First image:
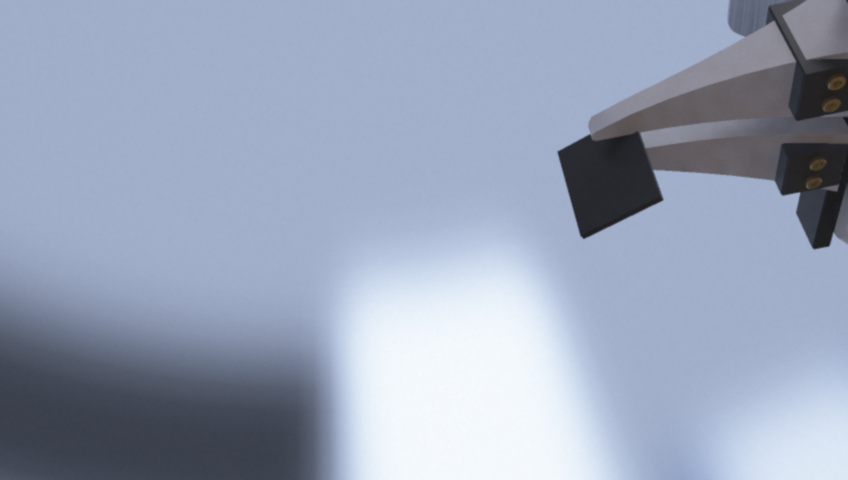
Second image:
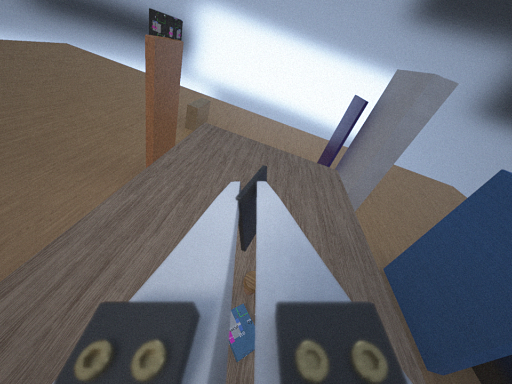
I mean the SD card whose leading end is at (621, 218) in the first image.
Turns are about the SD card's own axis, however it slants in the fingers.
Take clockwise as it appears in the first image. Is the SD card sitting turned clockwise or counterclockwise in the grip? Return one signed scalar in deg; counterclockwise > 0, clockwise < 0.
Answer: 25
